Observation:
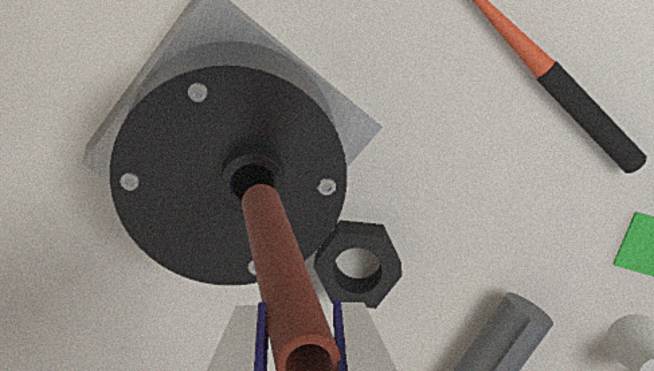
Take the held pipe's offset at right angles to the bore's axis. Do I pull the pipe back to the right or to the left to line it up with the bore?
left
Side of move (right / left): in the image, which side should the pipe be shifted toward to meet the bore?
Left
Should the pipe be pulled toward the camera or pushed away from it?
pulled
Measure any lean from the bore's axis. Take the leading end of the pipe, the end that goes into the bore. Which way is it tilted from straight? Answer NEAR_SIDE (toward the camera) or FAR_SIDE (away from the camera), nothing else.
FAR_SIDE
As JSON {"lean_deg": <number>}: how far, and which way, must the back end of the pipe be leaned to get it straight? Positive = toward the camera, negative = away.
{"lean_deg": -7}
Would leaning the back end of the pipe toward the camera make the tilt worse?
Yes
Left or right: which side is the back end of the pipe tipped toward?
Right
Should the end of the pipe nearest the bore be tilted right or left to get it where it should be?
right
